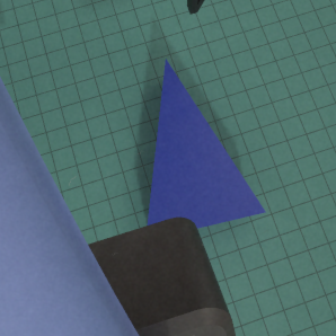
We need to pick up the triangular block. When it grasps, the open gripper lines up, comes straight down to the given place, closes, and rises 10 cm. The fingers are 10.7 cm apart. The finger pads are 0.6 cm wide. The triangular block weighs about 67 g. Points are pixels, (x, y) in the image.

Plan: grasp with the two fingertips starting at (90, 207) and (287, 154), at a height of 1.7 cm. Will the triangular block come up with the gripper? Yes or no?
Yes
